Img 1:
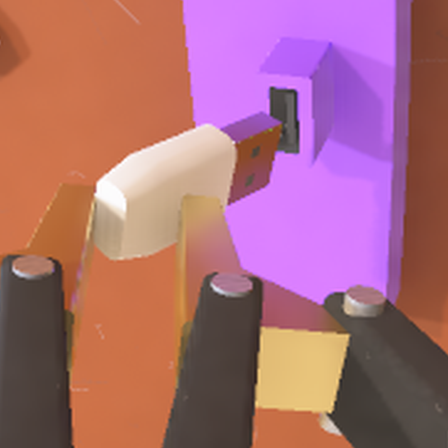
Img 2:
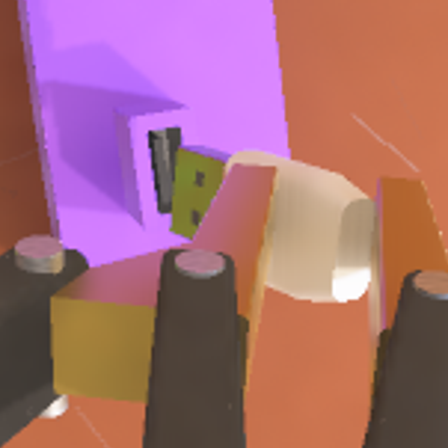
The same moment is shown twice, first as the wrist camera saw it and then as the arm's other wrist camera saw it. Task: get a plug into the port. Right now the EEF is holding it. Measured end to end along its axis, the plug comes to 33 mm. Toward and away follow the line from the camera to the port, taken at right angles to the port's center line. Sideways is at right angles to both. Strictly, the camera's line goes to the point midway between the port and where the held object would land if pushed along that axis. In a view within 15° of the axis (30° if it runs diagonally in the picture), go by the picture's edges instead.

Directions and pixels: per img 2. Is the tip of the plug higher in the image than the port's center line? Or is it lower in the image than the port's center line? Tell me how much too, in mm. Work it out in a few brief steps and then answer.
Tip at (185, 188), port at (169, 170)
Gap along the axis ≈ 10.6 mm
Pushed straight in, it lands at (169, 176)
Its miss has a component of 5.9 px toward the bottom of the picture
Scale that way ≈ 6.8 px/mm
Offset = 5.9 / 6.8 = 0.9 mm
Final answer: 0.9 mm lower
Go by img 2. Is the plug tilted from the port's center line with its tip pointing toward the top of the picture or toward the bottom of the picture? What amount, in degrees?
5° up
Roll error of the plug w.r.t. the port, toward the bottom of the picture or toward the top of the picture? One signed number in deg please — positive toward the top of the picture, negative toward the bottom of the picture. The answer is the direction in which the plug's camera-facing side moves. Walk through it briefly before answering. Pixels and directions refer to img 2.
Across its tip, its midline runs from (181, 231) to (190, 145)
Matched to the port, that would run from (188, 229) to (182, 146)
So it's rolled about 12° toward the top of the picture
Final answer: 12
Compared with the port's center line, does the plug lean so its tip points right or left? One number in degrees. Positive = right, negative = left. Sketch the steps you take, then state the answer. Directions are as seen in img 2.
Tip at (185, 188)
30 mm back along its center line: (337, 243)
If it were straight, that would be at (244, 232)
The difference has a component of 99.5 px right
At about 8.32 px/mm, that's 99.5 / 8.32 = 12.0 mm
Its tail end leans asin(12.0 / 30) = 24° that way, so its tip points left
Final answer: -24
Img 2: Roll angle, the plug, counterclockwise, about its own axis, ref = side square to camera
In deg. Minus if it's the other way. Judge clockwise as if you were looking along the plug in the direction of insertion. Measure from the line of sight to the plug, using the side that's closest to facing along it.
18
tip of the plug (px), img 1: (265, 148)
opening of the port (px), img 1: (284, 121)
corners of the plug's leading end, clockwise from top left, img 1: (262, 109), (283, 123), (269, 186), (248, 172)
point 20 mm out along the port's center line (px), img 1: (246, 184)
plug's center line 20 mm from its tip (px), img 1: (176, 189)
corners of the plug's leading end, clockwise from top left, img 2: (176, 145), (203, 144), (194, 230), (168, 232)
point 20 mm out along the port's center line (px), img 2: (201, 193)
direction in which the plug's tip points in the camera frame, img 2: [-0.69, -0.27, 0.68]
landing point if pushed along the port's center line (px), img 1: (284, 116)
